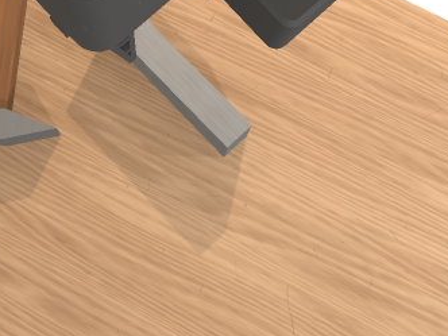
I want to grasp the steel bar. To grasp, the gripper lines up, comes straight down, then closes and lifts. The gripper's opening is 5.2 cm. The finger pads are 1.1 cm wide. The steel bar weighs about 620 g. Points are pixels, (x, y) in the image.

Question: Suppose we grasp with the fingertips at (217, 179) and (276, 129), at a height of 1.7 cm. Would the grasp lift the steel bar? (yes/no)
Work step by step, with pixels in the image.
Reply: Way in: clear.
Between the pads: nothing. They close 0.5 cm to the side of it.
Answer: no
